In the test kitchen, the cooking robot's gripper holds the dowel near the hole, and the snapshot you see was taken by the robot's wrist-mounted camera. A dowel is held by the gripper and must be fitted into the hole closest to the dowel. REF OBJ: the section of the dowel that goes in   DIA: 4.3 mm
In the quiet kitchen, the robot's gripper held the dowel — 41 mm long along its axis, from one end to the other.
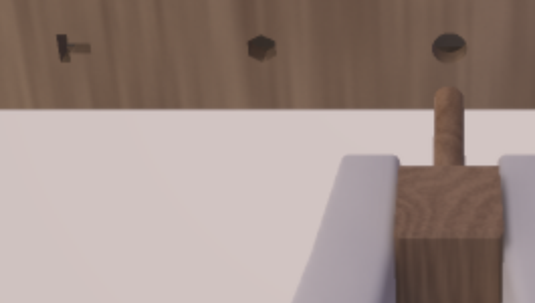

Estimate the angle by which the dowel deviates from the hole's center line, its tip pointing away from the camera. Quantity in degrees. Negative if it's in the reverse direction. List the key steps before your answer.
If it were straight, the dowel would be seen about 31° from end-on
It's seen about 31° from end-on
Its tail end leans 31 - 31 = 0°
Answer: 0
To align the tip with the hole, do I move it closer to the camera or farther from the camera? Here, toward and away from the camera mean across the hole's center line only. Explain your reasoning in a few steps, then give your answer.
Tip at (449, 99), hole at (449, 48)
Gap along the axis ≈ 10.6 mm
Pushed straight in, it lands at (449, 63)
Its miss has a component of 15.2 px farther from the camera
Scale that way ≈ 5.68 px/mm
Offset = 15.2 / 5.68 = 2.7 mm
Answer: closer
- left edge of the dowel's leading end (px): (434, 99)
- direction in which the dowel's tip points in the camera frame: [0.00, -0.44, 0.90]
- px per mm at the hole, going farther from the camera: 5.7
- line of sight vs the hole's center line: 28°
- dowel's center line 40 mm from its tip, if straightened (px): (449, 274)
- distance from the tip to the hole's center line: 2.7 mm
